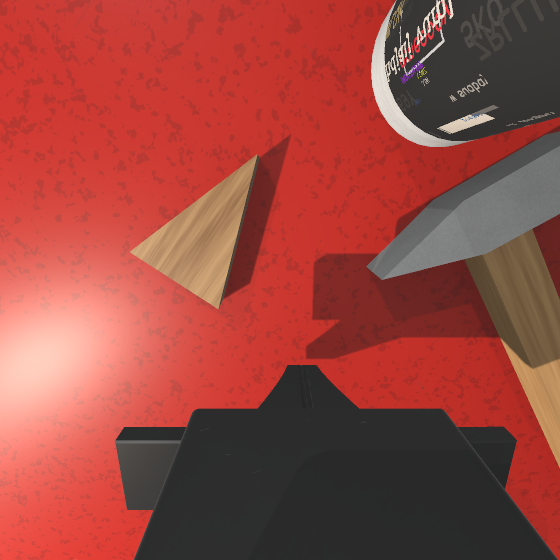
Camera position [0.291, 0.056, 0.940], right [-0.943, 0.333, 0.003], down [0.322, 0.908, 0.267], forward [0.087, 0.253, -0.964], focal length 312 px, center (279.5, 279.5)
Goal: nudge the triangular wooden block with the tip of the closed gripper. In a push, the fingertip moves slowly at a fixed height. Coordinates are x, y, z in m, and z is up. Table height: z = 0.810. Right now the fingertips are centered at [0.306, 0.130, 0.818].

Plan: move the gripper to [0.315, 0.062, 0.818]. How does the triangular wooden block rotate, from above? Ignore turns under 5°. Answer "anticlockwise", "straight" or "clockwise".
anticlockwise

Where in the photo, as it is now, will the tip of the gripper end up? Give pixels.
[225, 229]

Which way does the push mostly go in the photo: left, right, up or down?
up

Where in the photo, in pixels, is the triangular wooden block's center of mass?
[204, 239]

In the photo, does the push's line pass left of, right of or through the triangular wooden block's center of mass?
Right of it

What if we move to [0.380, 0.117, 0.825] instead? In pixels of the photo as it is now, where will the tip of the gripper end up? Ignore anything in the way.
[129, 406]

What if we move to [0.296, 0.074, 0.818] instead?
[280, 243]
